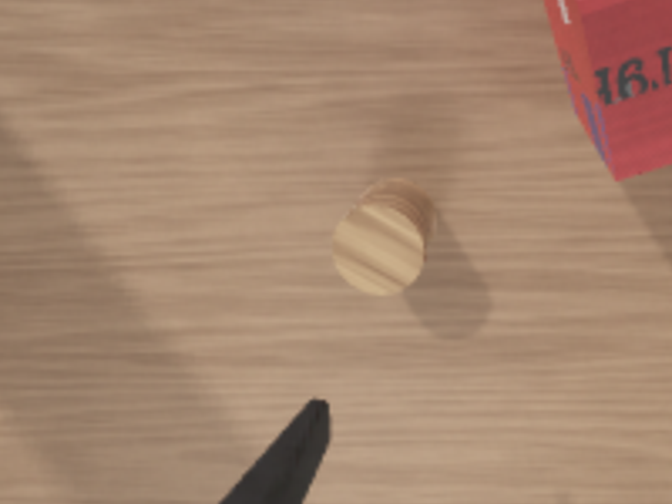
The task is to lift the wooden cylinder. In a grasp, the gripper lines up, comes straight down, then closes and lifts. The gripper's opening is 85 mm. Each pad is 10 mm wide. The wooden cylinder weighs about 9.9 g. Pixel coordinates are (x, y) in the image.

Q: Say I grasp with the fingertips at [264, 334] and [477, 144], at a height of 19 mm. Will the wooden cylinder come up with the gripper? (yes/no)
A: yes
